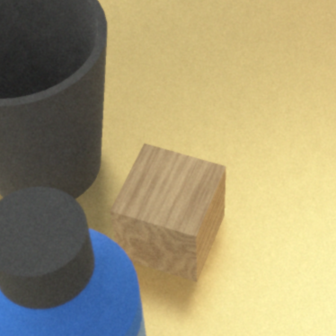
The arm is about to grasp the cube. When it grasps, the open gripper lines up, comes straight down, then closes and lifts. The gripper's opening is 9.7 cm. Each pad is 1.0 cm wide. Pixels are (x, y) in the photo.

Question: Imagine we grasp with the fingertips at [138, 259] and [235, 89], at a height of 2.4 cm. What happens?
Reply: It's held firmly, and lifts cleanly.
